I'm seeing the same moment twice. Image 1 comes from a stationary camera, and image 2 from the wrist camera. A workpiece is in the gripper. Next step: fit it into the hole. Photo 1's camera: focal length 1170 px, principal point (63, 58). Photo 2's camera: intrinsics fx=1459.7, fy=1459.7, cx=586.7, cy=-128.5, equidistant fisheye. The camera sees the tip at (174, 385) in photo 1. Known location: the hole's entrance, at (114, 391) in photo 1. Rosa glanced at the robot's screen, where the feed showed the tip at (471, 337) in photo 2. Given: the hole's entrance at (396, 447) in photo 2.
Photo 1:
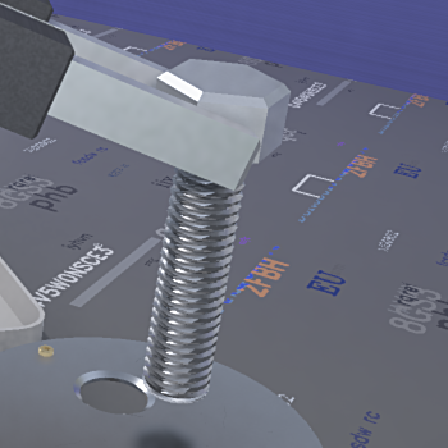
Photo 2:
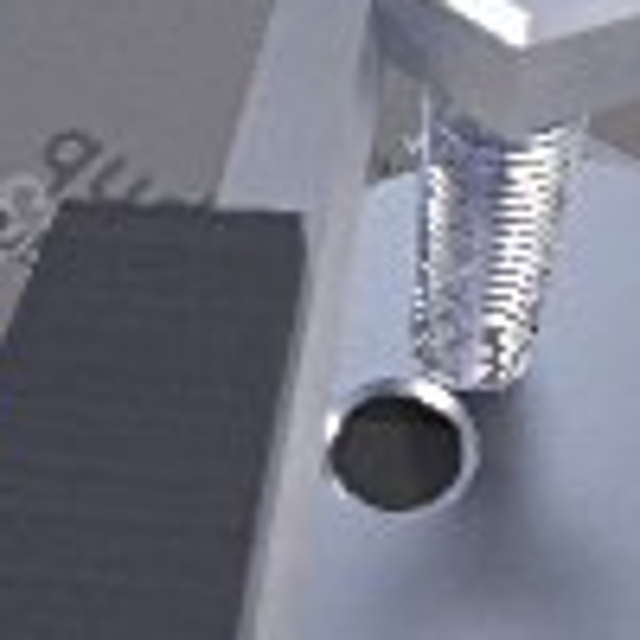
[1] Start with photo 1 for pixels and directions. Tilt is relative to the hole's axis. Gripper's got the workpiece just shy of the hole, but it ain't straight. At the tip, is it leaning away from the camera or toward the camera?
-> Away
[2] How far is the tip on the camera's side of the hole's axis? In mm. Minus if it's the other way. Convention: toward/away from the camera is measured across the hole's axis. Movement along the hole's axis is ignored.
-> 7.0
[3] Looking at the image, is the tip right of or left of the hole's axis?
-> Right
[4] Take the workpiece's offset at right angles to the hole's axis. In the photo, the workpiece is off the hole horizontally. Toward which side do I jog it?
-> The left side
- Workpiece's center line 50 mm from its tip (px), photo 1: (200, 230)
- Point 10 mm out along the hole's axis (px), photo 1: (118, 361)
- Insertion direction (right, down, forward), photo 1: [-0.12, 0.96, 0.25]
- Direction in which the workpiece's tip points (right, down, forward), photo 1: [-0.11, 0.95, 0.31]
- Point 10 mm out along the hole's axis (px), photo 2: (394, 420)
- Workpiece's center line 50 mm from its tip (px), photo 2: (500, 153)
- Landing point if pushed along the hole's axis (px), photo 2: (470, 365)
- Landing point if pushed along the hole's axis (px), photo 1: (170, 414)
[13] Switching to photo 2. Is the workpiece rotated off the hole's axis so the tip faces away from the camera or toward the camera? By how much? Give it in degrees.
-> Away, 1 deg
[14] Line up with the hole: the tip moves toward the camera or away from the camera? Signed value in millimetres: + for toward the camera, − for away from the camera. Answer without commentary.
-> 14.3
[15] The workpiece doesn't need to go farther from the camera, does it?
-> No, it doesn't.
